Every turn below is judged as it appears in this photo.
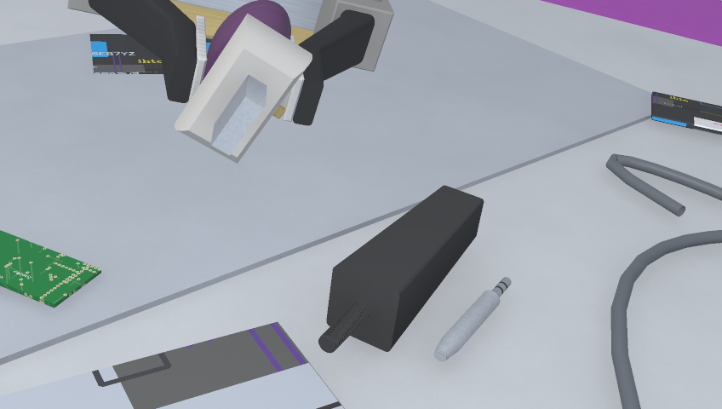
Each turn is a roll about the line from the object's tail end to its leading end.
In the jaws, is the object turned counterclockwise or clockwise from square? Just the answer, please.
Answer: Clockwise
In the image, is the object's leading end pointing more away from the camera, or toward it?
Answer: Toward
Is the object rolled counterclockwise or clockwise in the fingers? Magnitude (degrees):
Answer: 19° clockwise
